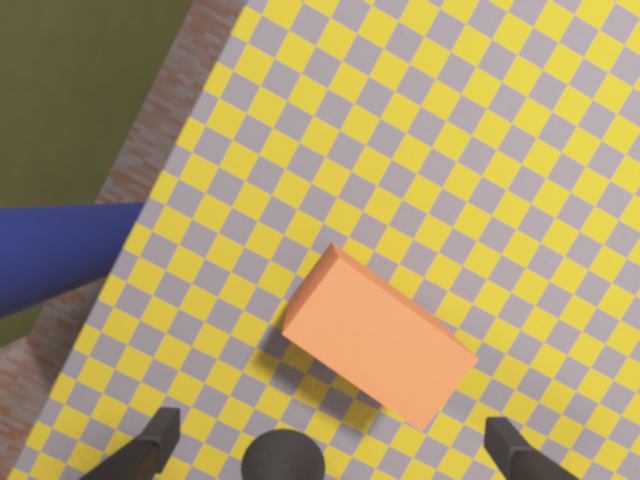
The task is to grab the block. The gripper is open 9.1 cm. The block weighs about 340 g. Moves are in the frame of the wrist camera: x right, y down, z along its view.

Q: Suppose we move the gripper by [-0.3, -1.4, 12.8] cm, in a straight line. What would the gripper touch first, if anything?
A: The block
